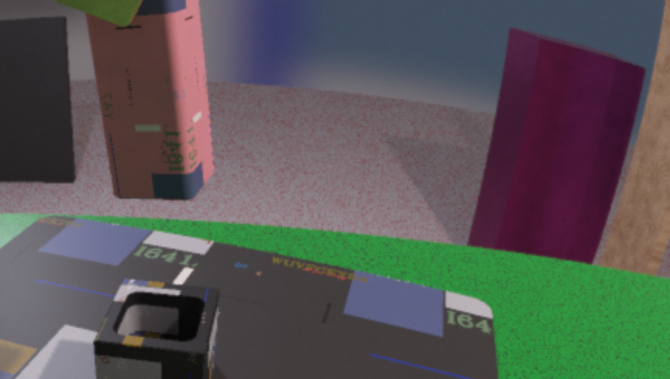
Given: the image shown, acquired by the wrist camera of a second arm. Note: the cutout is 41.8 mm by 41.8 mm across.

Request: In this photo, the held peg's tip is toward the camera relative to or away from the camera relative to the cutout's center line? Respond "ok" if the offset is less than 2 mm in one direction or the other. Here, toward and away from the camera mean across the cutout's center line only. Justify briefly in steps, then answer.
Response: Tip at (165, 184), cutout at (160, 314)
Gap along the axis ≈ 72.1 mm
Pushed straight in, it lands at (164, 320)
Its miss has a component of 5.8 px toward the camera
Scale that way ≈ 1.09 px/mm
Offset = 5.8 / 1.09 = 5.3 mm
So: Toward

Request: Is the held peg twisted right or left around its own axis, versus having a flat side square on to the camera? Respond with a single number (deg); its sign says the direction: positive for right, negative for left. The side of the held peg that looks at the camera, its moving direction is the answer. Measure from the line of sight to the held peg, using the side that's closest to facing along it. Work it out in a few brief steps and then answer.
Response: Across its tip, its midline runs from (129, 183) to (202, 185)
Square to the camera, that would run from (126, 189) to (204, 180)
So it's rolled about 21° left
So: -21

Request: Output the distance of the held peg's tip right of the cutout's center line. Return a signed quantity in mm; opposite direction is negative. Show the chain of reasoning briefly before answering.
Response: Tip at (165, 184), cutout at (160, 314)
Gap along the axis ≈ 72.1 mm
Pushed straight in, it lands at (164, 320)
Its miss has a component of 4.6 px right
Scale that way ≈ 1.99 px/mm
Offset = 4.6 / 1.99 = 2.3 mm
So: 2.3

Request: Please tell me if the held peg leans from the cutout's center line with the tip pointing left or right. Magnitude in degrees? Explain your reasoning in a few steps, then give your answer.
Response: Tip at (165, 184)
50 mm back along its center line: (152, 74)
If it were straight, that would be at (165, 73)
The difference has a component of 13.2 px left
At about 2.45 px/mm, that's 13.2 / 2.45 = 5.4 mm
Its back end leans asin(5.4 / 50) = 6° that way, so its tip points right
So: 6° right

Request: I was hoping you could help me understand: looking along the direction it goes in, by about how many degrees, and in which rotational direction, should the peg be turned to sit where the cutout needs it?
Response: 8° counterclockwise

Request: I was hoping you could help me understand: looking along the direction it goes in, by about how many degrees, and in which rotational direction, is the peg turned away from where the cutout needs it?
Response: 8° clockwise

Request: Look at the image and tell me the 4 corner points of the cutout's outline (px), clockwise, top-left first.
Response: (129, 290), (206, 298), (194, 343), (109, 333)

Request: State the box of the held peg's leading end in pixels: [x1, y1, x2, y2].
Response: [114, 170, 213, 201]

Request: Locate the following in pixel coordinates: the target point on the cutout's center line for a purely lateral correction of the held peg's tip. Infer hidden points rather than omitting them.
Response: (160, 180)
